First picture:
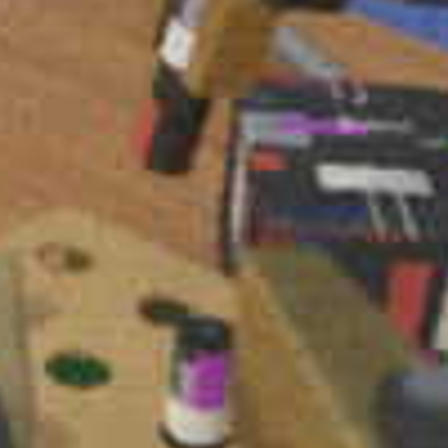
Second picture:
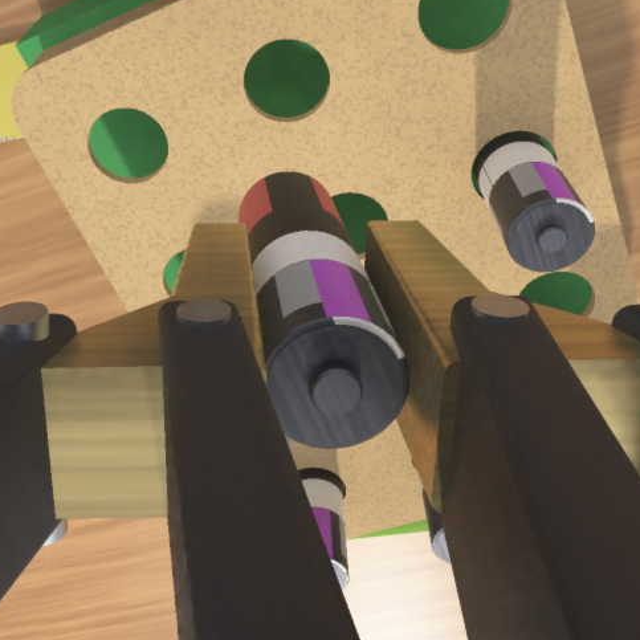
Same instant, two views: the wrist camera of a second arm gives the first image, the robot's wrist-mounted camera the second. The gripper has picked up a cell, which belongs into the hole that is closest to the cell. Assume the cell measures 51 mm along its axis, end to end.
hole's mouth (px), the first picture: x=169, y=309
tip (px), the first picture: x=161, y=162
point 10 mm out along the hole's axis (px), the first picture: x=173, y=275
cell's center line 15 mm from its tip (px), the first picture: x=179, y=105
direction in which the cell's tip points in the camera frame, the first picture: [-0.20, 0.80, 0.57]
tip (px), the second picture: x=286, y=217
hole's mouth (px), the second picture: x=286, y=81
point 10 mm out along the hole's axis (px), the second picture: x=286, y=100
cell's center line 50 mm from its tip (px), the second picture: x=334, y=387
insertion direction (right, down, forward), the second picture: [0.07, -0.52, 0.85]
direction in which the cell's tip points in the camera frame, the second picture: [-0.01, -0.37, 0.93]
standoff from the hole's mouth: 42.1 mm
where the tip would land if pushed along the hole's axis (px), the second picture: x=285, y=113
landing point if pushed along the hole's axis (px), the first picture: x=147, y=314
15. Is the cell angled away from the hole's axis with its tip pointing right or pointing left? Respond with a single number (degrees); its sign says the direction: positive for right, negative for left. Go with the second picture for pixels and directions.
-5
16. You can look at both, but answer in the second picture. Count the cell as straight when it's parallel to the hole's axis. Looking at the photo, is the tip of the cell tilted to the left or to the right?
To the left.
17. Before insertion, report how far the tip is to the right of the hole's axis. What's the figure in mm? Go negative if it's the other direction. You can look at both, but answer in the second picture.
-0.2
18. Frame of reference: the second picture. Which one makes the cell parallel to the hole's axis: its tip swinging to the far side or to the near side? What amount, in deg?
near side, 9 degrees
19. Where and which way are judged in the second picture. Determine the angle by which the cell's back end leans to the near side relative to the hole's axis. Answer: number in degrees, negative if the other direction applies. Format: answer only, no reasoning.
9
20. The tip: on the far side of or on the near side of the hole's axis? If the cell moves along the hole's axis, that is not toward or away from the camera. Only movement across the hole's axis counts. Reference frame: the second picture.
far side
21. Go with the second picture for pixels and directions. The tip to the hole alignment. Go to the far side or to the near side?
near side
